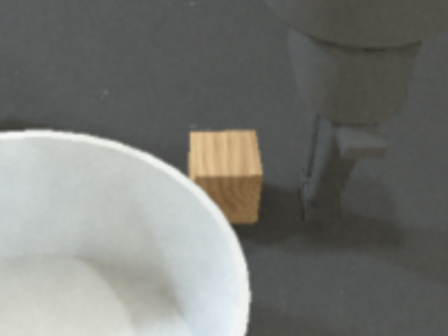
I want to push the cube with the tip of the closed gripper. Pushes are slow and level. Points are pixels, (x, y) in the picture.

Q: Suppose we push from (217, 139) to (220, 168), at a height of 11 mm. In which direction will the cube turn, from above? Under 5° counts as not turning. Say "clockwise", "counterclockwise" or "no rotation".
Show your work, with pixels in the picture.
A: In the picture, it goes mostly down.
The center of mass is at (223, 177). Projected to the push's height, it's at (223, 184).
The push's line passes through the center of mass.
Pushing down, through the center of mass, slides it with almost no turn.
Answer: no rotation
